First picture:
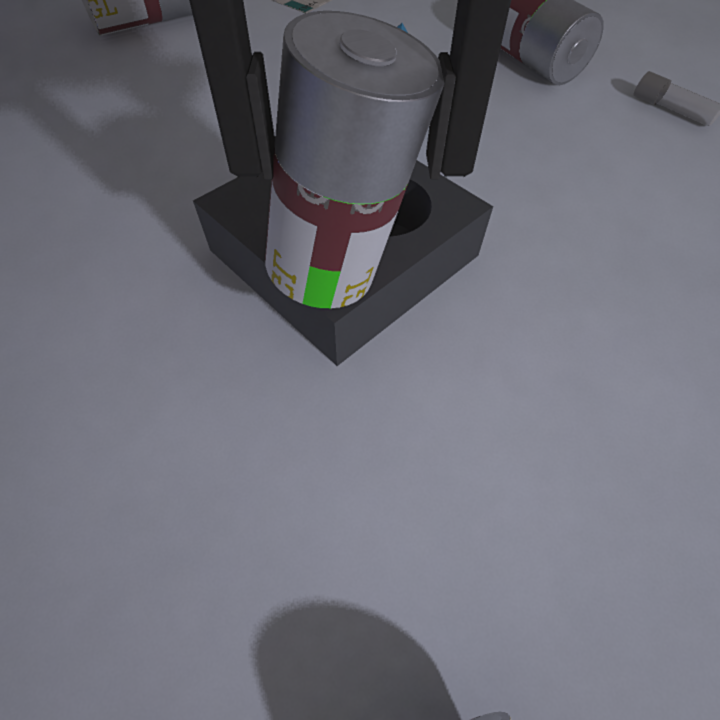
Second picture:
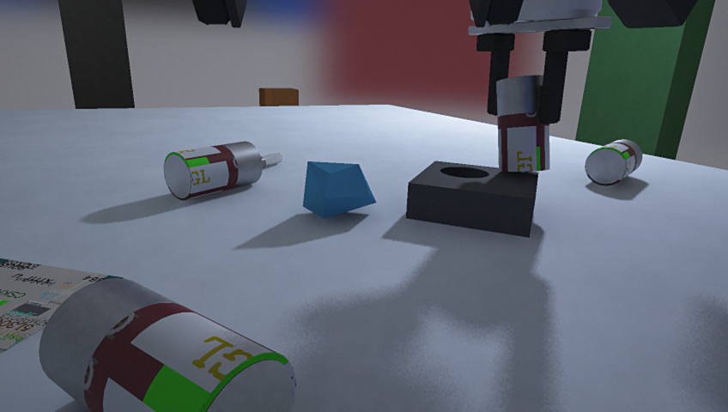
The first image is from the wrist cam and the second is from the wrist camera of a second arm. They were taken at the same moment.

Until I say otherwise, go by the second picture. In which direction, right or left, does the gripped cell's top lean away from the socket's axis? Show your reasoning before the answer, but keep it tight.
Bottom at (523, 170)
50 mm back along its center line: (522, 95)
If it were straight, that would be at (534, 95)
The difference has a component of 11.6 px left
At about 1.6 px/mm, that's 11.6 / 1.6 = 7.2 mm
Its top leans asin(7.2 / 50) = 8° that way, so its bottom points right
Answer: Left

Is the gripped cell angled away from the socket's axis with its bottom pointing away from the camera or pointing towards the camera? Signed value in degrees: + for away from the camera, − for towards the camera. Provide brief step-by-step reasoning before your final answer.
If it were straight, the gripped cell would be seen about 78° from end-on
It's seen about 87° from end-on
Its top leans 87 - 78 = 9° away from the camera, so its bottom points towards the camera
Answer: -9
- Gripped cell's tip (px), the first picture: (320, 266)
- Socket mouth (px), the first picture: (383, 203)
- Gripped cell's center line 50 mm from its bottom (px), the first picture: (355, 105)
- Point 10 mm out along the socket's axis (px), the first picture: (385, 178)
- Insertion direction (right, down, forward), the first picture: [-0.01, 0.53, 0.85]
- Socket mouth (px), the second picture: (464, 172)
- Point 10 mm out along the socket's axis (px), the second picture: (465, 157)
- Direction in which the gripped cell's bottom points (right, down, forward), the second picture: [0.06, 0.99, 0.12]
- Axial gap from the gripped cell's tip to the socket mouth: 3.4 mm
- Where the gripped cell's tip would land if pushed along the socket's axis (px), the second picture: (523, 175)
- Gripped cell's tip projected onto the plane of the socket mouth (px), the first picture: (320, 274)
